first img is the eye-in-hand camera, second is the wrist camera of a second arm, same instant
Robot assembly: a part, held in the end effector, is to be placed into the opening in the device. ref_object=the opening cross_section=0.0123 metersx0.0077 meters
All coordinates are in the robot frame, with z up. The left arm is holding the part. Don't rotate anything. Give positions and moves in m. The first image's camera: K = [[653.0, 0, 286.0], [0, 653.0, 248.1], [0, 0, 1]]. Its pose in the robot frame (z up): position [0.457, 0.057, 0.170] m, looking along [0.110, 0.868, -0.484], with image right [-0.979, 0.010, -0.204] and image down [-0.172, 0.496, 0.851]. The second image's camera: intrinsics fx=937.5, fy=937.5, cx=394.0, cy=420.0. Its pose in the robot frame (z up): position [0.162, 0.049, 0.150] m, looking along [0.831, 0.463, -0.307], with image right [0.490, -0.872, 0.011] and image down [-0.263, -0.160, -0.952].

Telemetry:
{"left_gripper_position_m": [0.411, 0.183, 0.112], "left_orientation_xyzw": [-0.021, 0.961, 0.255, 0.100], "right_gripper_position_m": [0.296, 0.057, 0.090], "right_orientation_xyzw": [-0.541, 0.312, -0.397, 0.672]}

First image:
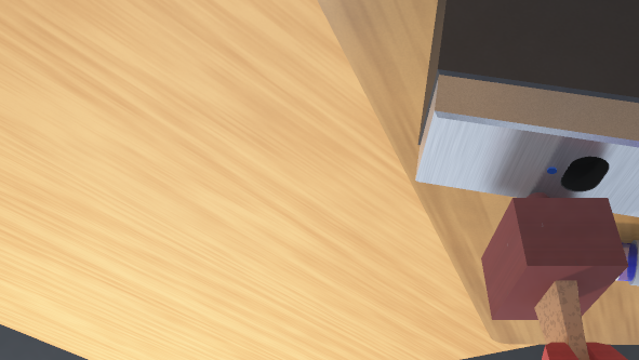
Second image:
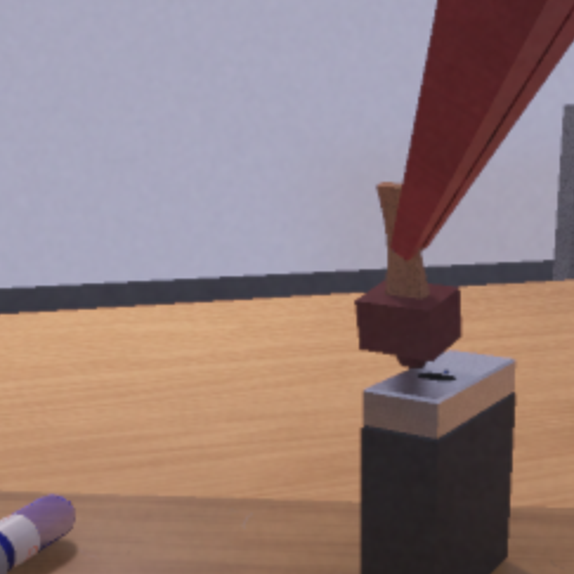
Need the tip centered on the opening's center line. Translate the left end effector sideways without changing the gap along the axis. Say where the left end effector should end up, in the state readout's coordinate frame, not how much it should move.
[0.404, 0.171, 0.112]

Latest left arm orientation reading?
[-0.021, 0.961, 0.255, 0.100]

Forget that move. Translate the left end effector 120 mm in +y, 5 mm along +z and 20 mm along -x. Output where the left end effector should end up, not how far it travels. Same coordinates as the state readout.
[0.391, 0.303, 0.117]
